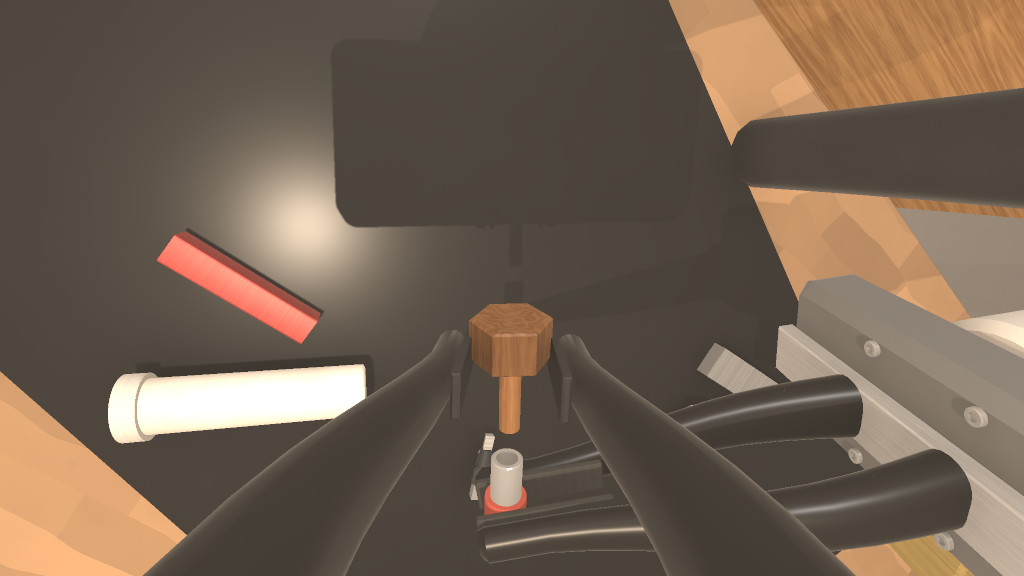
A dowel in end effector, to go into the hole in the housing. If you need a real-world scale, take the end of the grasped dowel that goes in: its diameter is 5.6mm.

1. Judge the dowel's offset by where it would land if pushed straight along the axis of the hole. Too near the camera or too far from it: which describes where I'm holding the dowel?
Too far from it.
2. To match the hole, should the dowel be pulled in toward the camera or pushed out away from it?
Pulled in
